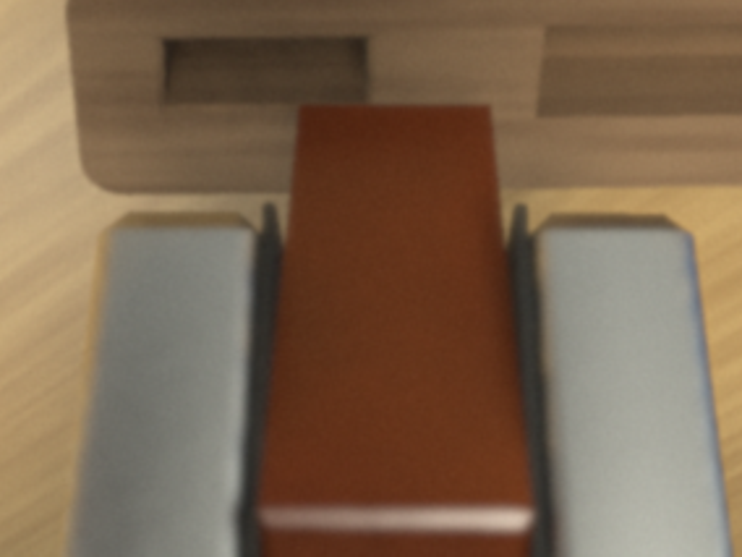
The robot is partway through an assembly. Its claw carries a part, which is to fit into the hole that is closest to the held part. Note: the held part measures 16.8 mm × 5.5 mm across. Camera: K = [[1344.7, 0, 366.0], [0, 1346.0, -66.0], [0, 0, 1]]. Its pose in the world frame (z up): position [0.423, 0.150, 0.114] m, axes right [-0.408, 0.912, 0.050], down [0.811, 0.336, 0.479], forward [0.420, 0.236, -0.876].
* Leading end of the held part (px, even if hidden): [394, 125]
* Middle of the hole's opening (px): [266, 75]
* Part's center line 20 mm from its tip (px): [394, 290]
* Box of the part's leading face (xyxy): [306, 106, 483, 144]
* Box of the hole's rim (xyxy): [161, 40, 369, 108]
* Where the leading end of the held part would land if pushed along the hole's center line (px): [391, 93]
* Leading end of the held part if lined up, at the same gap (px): [265, 107]

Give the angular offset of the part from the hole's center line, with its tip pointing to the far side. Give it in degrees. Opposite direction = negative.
-1

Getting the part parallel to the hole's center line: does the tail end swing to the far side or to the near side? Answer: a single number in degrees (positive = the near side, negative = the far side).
1

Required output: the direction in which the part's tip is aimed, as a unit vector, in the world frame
[-0.05, 0.05, -1.00]

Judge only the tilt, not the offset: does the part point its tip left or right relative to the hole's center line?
Right

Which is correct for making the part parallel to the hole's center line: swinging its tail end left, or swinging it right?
Right

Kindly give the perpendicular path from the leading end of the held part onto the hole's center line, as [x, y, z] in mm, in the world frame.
[2.4, -11.3, 0.0]

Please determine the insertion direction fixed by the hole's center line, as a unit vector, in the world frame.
[0.00, 0.00, -1.00]

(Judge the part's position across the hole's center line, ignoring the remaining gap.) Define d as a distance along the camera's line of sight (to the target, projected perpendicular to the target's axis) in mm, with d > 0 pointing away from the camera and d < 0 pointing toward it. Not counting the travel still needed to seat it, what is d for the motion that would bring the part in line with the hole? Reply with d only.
-3

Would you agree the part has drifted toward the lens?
No

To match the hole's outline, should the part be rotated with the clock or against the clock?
with

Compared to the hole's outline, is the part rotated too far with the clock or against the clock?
against
